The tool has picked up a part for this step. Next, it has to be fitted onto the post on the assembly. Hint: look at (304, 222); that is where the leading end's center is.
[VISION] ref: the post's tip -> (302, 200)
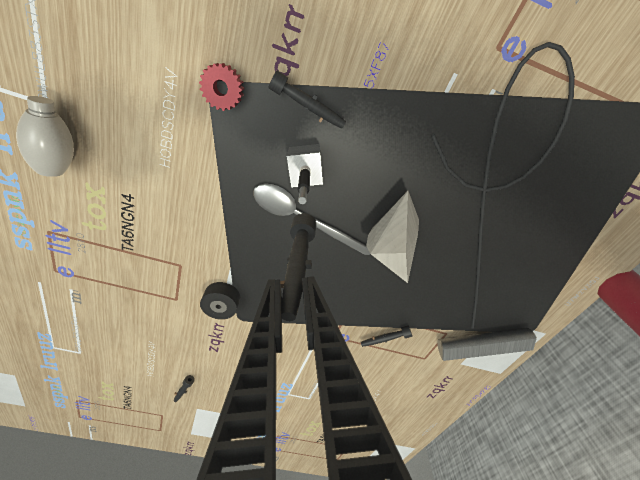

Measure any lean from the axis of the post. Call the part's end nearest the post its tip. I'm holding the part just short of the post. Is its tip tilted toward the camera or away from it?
Toward the camera.
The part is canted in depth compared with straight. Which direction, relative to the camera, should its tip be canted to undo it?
Away from the camera
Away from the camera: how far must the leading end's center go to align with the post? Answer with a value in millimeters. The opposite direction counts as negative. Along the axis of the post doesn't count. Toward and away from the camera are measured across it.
-1
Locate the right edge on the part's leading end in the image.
(316, 224)
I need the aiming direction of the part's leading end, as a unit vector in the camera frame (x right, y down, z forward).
[0.09, -0.67, 0.74]
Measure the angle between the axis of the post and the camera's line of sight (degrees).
25.3
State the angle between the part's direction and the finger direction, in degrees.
12.7
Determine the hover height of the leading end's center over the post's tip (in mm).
26
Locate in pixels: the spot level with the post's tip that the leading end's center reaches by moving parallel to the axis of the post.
(305, 202)
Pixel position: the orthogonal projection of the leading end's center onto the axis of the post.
(300, 220)
